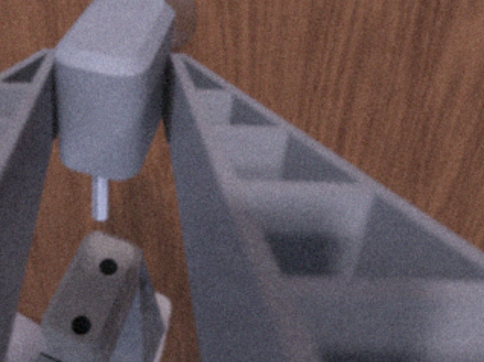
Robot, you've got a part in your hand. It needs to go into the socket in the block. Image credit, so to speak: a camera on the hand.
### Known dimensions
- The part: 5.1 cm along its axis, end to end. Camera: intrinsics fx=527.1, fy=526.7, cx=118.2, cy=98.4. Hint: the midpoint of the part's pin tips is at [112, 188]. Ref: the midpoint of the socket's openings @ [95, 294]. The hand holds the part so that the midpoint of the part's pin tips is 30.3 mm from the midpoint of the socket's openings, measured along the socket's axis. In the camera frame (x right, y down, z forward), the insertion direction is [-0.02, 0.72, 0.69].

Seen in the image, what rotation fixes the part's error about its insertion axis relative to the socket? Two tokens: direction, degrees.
clockwise 4

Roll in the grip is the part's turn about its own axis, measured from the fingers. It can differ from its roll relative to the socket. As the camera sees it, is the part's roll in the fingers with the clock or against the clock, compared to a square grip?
with the clock

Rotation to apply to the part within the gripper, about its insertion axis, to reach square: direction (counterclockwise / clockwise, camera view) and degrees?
counterclockwise, 17°

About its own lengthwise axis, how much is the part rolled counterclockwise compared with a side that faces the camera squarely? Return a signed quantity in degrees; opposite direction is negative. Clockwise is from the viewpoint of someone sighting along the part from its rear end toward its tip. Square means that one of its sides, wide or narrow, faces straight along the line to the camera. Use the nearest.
-17

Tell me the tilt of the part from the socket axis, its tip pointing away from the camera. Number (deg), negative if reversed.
-6

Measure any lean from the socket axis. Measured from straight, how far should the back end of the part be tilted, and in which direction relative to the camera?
6°, toward the camera

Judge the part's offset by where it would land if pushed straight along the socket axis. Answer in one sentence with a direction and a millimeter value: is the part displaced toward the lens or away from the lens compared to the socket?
It is displaced 14.9 mm away from the lens.

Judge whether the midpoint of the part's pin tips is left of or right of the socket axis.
Right

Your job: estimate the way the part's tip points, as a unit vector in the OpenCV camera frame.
[-0.03, 0.79, 0.61]

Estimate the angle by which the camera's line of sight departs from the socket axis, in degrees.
26 degrees

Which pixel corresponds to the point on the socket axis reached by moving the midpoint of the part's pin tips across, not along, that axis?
[94, 237]

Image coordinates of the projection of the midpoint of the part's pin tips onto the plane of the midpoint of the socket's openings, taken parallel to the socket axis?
[110, 248]

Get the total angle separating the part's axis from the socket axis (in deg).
6 degrees
